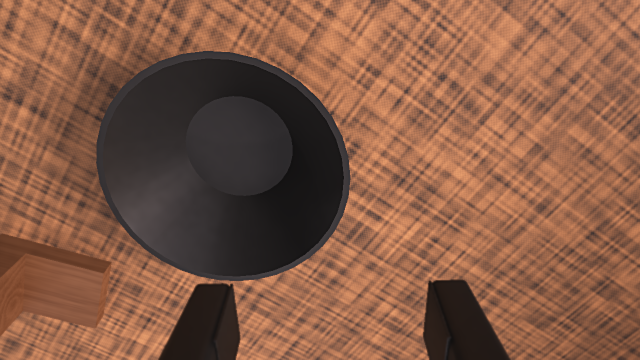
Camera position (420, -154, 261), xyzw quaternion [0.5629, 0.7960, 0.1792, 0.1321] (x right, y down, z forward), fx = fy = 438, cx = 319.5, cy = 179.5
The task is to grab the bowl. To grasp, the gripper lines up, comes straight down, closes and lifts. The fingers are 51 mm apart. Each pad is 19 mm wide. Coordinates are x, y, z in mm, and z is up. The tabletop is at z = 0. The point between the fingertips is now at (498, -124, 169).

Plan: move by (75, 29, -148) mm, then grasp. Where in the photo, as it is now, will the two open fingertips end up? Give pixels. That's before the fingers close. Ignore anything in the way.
(290, 247) and (368, 245)

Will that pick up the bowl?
No

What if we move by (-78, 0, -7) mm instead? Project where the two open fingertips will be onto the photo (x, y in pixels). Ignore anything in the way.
(335, 23) and (577, 17)

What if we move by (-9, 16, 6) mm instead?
(301, 318) and (501, 315)

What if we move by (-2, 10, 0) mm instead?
(275, 316) and (463, 313)
